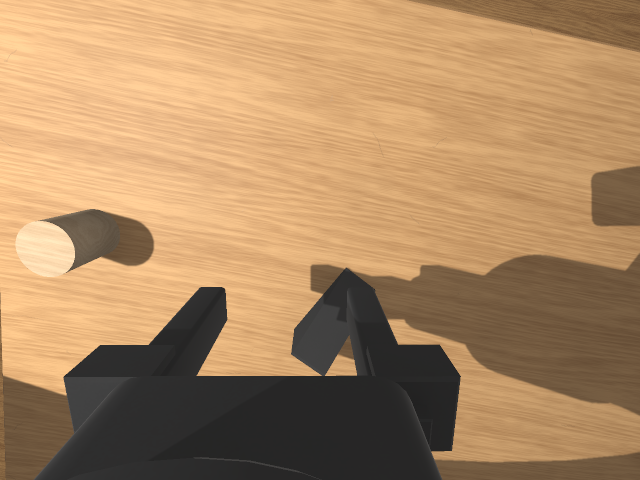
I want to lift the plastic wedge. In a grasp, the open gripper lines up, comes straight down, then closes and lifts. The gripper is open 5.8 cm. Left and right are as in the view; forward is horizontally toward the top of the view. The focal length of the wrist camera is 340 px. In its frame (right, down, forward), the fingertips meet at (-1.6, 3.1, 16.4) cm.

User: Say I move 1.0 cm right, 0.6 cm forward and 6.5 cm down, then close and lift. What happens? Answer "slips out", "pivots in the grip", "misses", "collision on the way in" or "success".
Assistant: misses

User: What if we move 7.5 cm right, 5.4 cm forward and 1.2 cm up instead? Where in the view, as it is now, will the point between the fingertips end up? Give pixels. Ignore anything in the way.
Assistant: (462, 194)

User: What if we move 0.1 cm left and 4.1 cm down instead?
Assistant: (290, 275)
